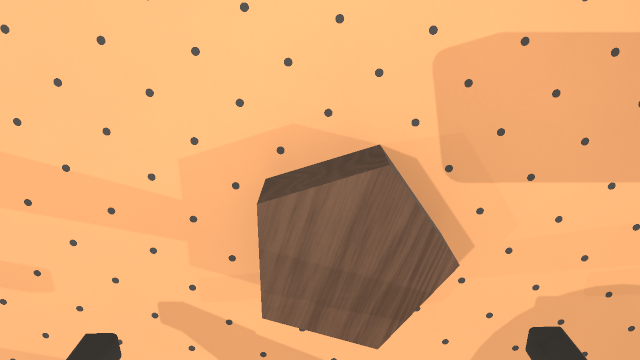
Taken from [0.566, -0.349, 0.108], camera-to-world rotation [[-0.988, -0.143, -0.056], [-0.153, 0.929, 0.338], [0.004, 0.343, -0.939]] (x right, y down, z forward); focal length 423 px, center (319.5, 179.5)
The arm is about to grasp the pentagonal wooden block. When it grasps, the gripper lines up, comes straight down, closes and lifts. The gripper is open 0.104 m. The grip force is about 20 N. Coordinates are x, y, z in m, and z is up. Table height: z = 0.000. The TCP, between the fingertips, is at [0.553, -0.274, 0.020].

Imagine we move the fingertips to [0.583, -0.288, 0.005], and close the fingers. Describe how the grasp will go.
A finger hits the pentagonal wooden block on the way in.

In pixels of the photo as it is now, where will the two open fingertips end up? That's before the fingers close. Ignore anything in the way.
[34, 251] and [413, 245]

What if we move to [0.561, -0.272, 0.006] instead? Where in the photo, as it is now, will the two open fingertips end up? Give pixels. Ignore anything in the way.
[115, 312] and [476, 307]
